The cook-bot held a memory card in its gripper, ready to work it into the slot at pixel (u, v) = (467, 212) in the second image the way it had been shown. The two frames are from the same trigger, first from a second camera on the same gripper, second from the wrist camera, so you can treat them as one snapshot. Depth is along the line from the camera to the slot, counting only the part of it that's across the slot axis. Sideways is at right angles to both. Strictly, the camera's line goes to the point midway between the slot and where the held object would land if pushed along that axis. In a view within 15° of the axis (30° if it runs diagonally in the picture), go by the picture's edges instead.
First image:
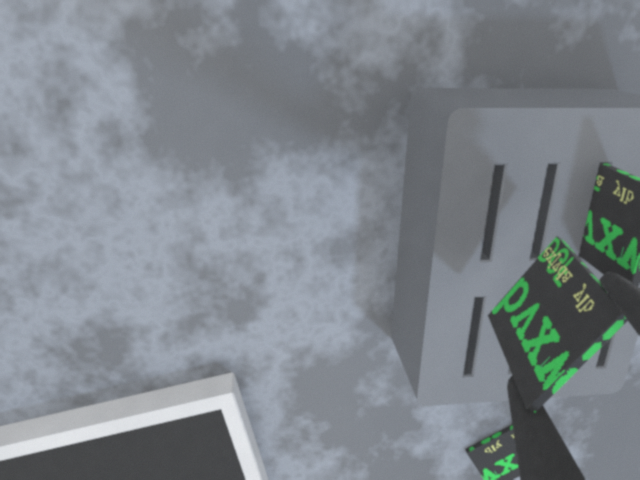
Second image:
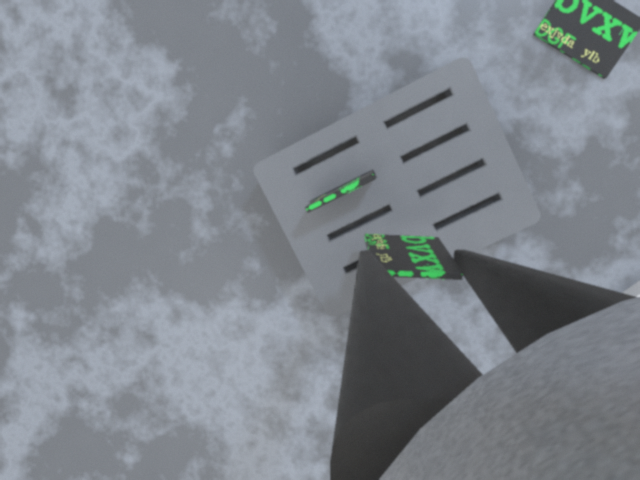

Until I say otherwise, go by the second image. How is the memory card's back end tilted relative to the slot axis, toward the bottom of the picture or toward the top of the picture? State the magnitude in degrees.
9.3° down

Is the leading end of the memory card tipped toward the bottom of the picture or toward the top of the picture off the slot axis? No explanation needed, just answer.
Up

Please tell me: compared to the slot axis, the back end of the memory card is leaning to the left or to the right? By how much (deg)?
4.7° right

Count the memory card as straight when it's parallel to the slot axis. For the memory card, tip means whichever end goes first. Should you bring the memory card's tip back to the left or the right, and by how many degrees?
The right, 4.7°

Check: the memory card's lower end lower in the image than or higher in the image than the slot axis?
Lower

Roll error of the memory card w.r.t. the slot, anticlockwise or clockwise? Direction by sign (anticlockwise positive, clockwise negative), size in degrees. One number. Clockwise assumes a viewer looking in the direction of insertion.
-30.0

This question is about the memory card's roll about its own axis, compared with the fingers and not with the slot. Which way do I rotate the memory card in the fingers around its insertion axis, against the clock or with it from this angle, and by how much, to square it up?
Against the clock, 2.7°

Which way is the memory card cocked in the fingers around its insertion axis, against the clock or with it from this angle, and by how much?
With the clock, 2.7°
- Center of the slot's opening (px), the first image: (473, 338)
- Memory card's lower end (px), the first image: (524, 278)
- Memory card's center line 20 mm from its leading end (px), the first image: (553, 327)
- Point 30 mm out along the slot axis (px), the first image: (526, 417)
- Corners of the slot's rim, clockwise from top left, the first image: (475, 298), (484, 297), (472, 375), (463, 376)
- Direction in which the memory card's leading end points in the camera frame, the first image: [0.06, -0.39, 0.92]
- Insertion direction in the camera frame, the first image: [-0.12, -0.39, 0.91]
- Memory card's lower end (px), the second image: (401, 238)
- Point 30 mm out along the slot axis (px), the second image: (486, 222)
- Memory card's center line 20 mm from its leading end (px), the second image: (411, 259)
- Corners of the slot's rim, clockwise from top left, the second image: (433, 224), (498, 193), (501, 199), (436, 230)
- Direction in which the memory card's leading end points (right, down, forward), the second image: [-0.01, -0.31, 0.95]
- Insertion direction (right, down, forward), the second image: [0.07, -0.15, 0.99]
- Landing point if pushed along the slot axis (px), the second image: (398, 232)
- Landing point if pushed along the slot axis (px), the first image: (501, 255)

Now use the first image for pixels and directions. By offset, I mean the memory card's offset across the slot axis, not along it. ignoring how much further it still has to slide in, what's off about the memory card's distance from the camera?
it's too close

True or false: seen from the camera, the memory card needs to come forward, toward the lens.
False
